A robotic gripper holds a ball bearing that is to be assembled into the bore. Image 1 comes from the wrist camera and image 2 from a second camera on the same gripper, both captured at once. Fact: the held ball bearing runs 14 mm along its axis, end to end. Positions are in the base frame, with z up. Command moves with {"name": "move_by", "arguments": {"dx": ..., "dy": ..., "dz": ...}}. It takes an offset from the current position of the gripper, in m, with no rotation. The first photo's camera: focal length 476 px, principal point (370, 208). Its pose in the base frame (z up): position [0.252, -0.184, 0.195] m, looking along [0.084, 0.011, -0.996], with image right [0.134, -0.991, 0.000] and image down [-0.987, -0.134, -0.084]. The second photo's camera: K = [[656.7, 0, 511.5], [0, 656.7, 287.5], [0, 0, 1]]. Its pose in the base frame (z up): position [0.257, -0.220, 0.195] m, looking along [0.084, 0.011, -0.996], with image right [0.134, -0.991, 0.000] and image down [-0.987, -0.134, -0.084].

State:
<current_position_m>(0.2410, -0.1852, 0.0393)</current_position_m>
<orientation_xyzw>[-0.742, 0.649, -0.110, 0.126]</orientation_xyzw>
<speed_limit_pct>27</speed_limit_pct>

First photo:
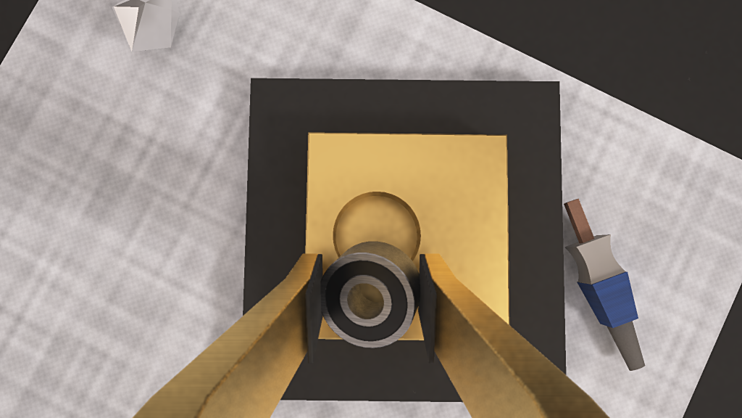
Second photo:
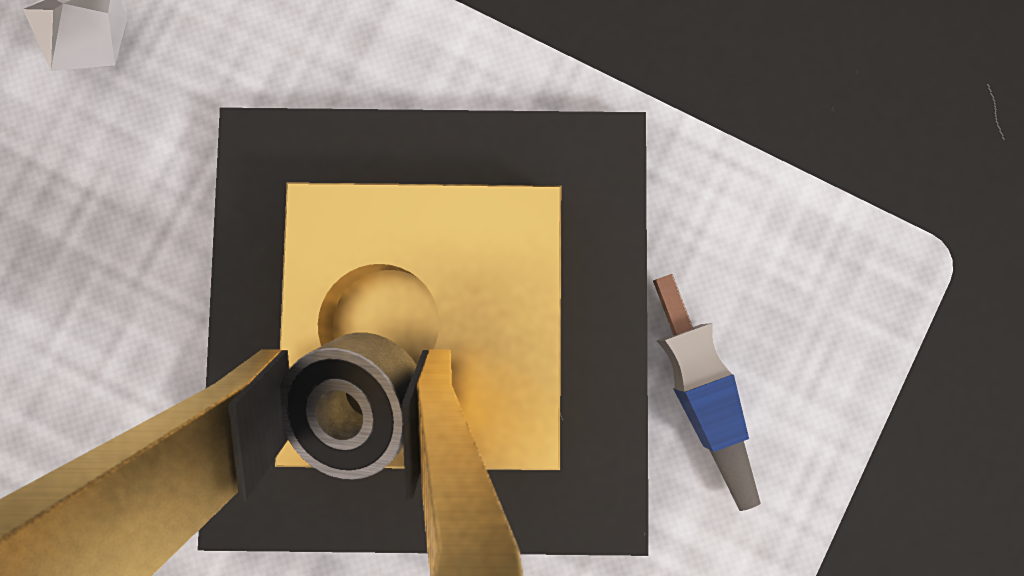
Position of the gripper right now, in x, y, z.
(0.2410, -0.1852, 0.0393)
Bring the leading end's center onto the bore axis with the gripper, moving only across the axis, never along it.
{"name": "move_by", "arguments": {"dx": 0.0169, "dy": 0.0019, "dz": 0.0000}}
